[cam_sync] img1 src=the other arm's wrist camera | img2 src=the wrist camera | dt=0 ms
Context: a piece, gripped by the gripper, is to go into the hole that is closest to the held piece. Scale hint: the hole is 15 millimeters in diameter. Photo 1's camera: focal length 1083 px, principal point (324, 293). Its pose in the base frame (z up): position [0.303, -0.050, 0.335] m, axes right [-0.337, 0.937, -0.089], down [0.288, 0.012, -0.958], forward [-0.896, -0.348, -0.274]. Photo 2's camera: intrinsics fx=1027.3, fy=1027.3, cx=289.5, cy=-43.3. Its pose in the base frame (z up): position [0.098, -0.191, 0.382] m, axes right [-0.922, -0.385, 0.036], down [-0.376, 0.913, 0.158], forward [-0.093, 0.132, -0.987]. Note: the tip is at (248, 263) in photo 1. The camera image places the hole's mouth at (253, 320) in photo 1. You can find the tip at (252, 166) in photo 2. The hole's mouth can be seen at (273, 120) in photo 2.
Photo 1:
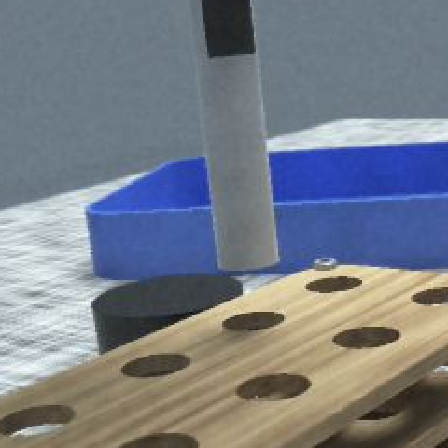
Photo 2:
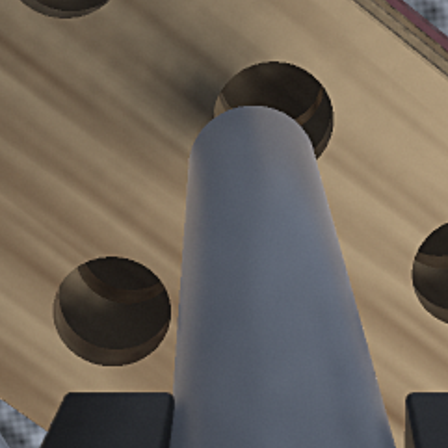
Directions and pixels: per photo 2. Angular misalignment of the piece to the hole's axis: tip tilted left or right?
left

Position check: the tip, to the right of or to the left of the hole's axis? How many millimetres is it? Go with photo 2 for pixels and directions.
left, 2.6 mm

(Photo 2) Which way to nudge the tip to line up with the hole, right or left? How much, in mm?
right, 2.6 mm

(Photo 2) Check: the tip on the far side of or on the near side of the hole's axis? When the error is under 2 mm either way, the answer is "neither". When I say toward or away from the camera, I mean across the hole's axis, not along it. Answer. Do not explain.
neither

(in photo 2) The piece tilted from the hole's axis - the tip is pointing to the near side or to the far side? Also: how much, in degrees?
0°
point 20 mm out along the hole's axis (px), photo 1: (244, 238)
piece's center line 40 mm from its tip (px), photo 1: (229, 87)
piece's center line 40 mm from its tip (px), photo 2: (272, 367)
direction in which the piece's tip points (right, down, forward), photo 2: [-0.07, -0.16, 0.98]
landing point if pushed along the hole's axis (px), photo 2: (252, 124)
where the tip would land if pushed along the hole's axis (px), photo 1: (255, 324)

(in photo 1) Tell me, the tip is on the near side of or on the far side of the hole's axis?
near side

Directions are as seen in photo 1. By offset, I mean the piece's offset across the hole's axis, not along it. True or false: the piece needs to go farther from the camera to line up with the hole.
True
